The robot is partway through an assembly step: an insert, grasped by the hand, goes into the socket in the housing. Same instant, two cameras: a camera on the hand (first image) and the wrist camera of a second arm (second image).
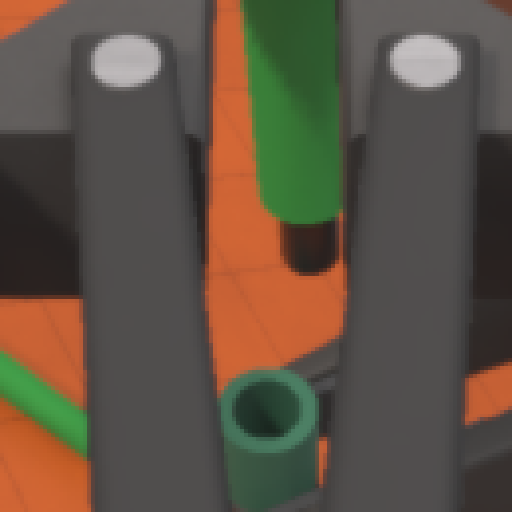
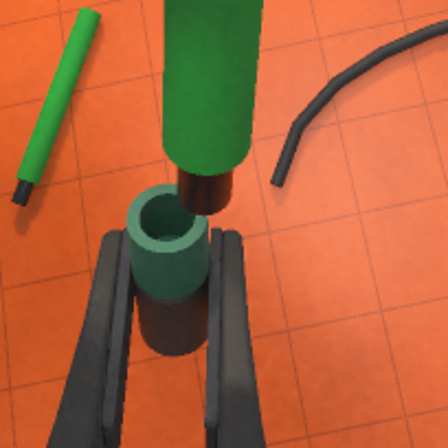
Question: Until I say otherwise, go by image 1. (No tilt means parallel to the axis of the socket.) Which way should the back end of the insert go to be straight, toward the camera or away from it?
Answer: Toward the camera, by 3°.
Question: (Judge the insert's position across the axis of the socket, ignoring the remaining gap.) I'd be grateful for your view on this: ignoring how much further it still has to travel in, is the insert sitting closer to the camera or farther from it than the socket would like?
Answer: farther
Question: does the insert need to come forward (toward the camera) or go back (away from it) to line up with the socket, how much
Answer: forward, 7.3 mm
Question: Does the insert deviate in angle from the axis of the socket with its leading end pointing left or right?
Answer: Right
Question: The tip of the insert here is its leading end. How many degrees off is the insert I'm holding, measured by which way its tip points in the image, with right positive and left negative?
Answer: 3°
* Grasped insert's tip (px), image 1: (311, 253)
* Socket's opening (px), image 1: (267, 409)
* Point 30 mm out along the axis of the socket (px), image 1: (260, 197)
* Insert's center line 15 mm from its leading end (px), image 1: (302, 139)
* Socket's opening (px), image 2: (167, 217)
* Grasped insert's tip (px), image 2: (204, 193)
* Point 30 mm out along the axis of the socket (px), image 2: (151, 39)
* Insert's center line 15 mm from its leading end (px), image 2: (208, 96)
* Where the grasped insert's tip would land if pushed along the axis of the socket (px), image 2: (207, 268)
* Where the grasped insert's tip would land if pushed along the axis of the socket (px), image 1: (312, 346)
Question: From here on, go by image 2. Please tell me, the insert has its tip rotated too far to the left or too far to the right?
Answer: Too far to the left.
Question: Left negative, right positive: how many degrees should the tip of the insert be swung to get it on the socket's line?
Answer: 4°
